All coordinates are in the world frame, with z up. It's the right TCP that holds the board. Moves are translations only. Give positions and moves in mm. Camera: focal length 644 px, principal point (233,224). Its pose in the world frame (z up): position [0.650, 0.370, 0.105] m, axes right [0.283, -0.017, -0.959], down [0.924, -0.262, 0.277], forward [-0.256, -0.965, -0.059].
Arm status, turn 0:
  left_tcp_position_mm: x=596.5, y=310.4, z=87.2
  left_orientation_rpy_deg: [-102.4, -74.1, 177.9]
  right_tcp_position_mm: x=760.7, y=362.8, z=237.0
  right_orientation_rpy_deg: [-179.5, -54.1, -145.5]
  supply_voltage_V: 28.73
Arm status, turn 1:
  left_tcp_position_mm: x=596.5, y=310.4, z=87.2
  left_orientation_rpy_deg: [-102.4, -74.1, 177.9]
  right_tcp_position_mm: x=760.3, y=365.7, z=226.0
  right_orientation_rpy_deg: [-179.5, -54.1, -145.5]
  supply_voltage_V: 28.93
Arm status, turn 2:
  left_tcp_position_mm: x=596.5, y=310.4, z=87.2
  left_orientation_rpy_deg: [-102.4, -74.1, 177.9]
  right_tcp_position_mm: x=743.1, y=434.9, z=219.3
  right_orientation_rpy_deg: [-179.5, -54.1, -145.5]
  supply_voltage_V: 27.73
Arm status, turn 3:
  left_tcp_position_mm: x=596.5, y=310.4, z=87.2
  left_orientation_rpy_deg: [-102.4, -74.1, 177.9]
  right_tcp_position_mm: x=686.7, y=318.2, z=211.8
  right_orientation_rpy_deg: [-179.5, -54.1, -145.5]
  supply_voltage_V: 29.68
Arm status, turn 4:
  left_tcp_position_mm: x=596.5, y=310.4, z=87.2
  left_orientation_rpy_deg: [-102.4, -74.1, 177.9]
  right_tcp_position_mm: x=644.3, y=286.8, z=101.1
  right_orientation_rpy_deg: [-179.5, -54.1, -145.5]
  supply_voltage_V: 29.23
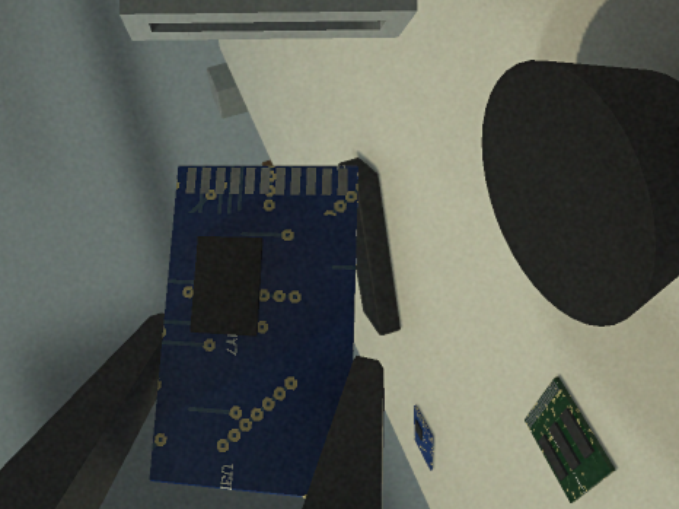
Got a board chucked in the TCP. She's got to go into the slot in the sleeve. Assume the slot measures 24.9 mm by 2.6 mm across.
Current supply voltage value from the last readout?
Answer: 29.23 V
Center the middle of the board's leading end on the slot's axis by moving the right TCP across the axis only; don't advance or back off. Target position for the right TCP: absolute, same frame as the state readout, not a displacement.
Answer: x=647.6, y=303.6, z=102.5
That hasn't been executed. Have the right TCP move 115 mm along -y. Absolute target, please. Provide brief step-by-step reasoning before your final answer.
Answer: Now at x=644.3, y=286.8, z=101.1
Move by x=0.0, y=-115.0, z=0.0
x: 644.3 + 0.0 = 644.3
y: 286.8 - 115.0 = 171.8
z: 101.1 + 0.0 = 101.1
Final answer: x=644.3, y=171.8, z=101.1
